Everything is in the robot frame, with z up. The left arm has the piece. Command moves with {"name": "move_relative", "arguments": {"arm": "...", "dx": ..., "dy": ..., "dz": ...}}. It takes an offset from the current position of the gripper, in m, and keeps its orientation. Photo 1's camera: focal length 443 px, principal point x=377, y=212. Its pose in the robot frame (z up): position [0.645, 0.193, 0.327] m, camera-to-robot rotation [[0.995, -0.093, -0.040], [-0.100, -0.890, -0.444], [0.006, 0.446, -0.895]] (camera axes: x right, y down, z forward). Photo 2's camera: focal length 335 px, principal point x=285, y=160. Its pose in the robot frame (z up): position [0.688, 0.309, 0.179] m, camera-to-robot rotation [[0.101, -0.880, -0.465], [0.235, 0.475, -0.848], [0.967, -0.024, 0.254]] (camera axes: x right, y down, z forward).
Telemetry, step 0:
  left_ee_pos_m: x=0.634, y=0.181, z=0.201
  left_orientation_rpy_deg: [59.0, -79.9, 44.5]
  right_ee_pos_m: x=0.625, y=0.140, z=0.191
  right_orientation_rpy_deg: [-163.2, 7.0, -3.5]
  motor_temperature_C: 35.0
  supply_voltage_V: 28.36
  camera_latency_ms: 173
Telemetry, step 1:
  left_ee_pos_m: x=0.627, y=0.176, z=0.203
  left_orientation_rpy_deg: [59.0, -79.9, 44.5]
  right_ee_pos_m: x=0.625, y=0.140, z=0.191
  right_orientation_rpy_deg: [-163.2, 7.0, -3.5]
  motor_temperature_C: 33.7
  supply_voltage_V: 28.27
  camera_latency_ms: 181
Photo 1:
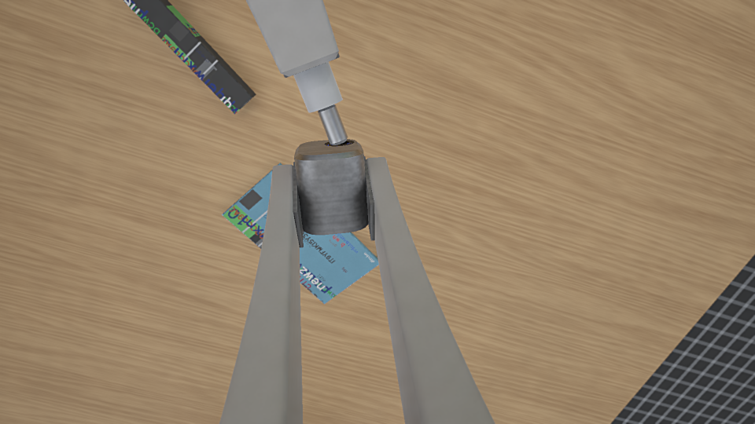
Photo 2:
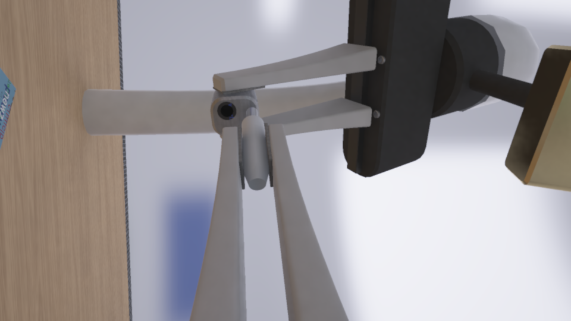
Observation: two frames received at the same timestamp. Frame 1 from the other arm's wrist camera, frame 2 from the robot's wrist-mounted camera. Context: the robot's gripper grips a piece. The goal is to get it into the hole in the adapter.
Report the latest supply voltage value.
28.27 V
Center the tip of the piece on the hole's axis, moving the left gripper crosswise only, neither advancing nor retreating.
{"name": "move_relative", "arguments": {"arm": "left", "dx": -0.001, "dy": -0.001, "dz": -0.012}}
